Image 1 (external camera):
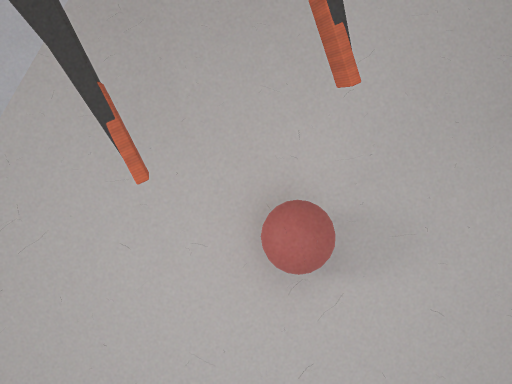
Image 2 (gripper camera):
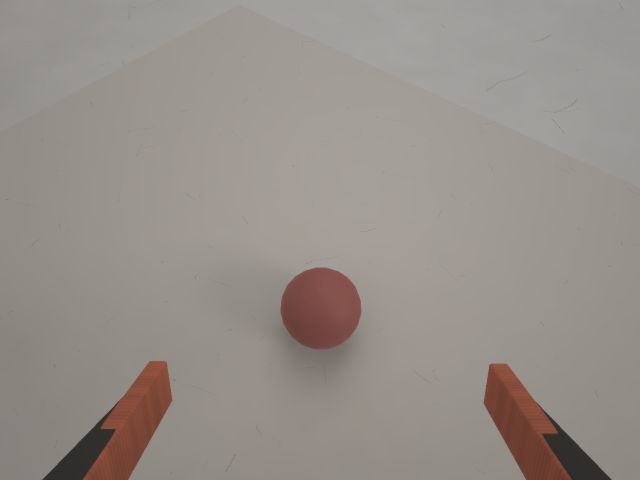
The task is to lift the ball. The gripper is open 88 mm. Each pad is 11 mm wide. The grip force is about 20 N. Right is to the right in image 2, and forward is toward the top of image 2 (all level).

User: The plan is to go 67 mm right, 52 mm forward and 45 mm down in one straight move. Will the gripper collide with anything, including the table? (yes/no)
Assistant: yes
